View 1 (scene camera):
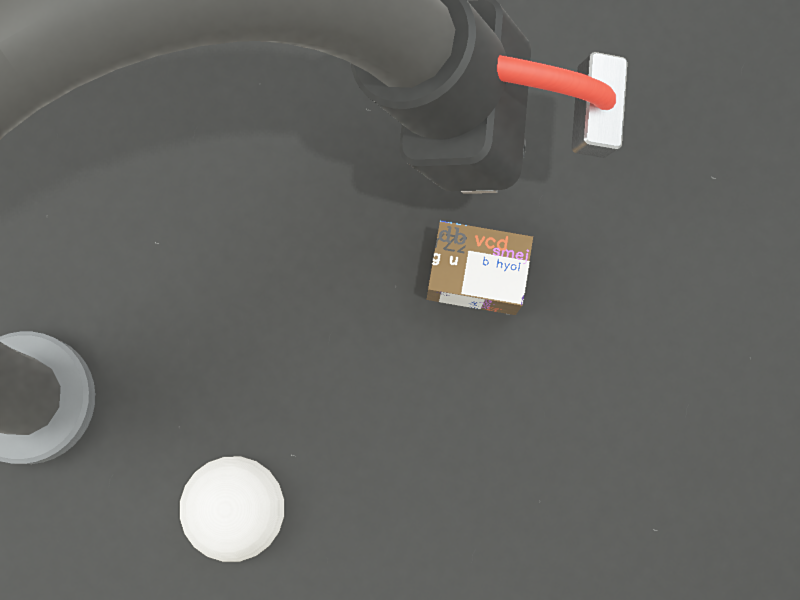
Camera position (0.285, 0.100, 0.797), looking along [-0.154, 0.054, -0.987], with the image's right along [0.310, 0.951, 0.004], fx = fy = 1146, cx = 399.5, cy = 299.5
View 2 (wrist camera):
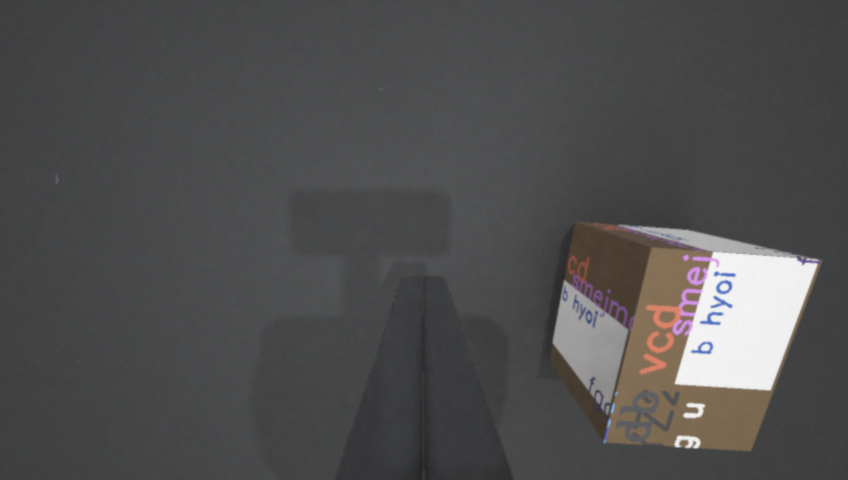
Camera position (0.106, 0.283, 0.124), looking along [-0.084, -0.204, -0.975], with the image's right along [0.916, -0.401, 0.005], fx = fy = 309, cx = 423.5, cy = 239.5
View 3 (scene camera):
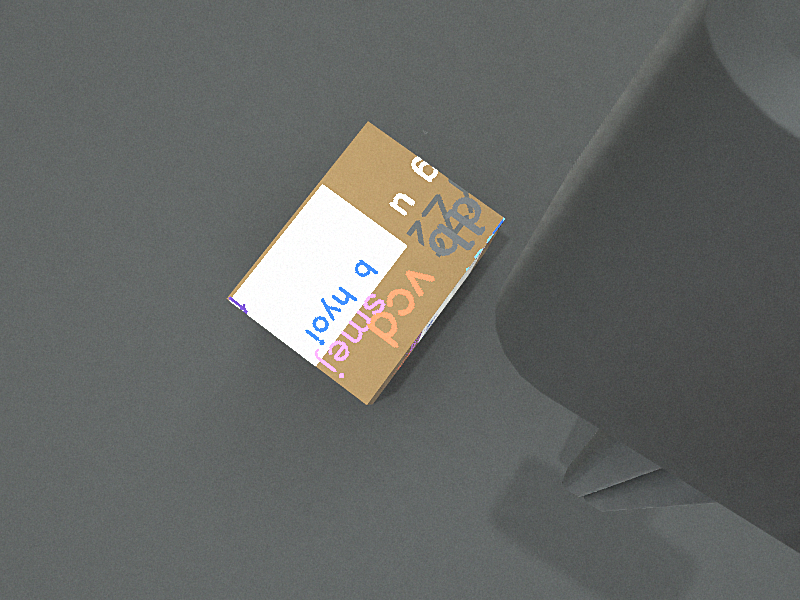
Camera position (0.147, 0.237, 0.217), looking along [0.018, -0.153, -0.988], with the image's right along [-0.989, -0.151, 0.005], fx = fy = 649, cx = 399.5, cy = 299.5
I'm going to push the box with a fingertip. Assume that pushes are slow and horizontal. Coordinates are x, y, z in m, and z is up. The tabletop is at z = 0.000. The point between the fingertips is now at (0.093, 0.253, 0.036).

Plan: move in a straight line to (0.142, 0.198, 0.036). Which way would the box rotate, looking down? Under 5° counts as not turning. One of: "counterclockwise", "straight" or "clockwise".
counterclockwise

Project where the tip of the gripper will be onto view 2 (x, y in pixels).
(631, 373)
